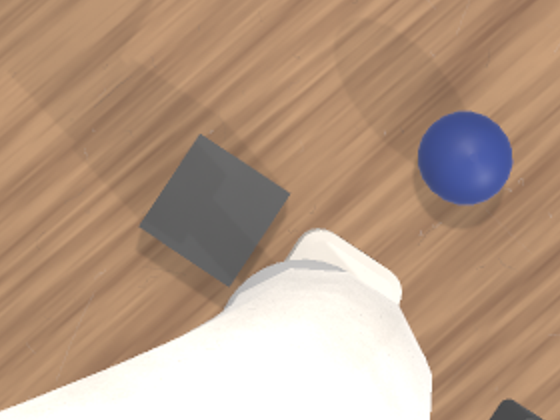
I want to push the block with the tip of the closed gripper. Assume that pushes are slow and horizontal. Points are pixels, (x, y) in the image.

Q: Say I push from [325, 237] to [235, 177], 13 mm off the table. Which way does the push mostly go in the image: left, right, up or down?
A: left

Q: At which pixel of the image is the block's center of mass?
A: [215, 209]

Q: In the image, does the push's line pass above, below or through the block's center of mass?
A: Above it

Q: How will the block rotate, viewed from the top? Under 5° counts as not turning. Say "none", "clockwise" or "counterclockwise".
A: counterclockwise
